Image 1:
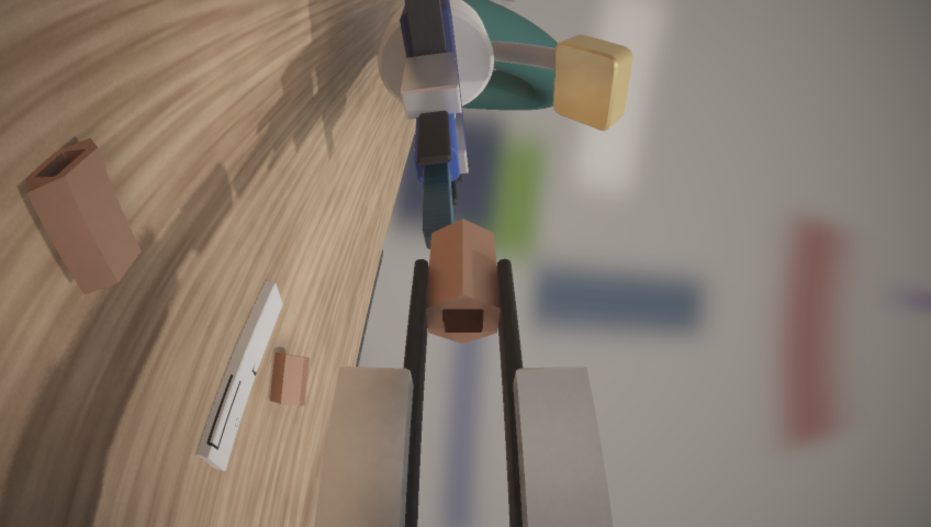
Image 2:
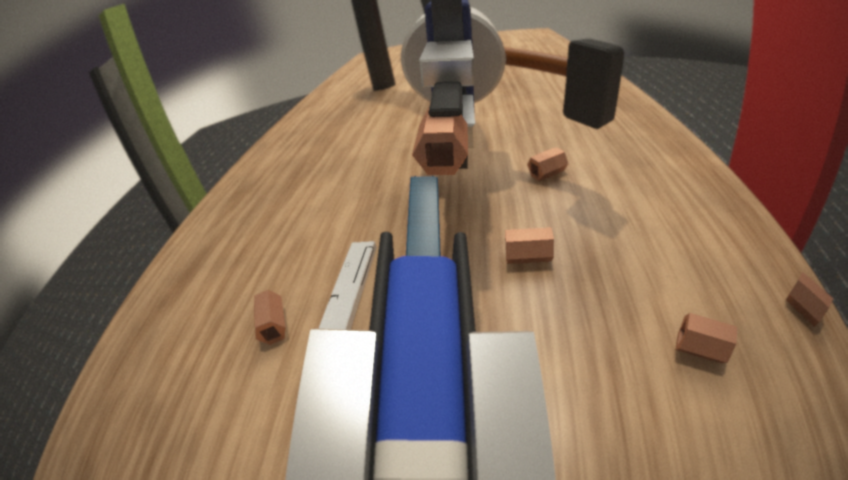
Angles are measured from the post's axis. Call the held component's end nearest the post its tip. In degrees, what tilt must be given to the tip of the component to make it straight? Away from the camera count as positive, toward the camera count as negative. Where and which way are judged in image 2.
+3°
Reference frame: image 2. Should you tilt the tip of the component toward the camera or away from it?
away
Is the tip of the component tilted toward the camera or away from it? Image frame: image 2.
toward
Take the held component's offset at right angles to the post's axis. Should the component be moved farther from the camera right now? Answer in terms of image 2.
Yes
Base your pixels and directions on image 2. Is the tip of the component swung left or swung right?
It's swung left.
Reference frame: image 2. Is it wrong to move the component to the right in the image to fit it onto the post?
Yes
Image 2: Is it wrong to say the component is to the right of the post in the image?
No
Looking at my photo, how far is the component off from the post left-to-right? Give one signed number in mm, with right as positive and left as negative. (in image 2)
+6 mm
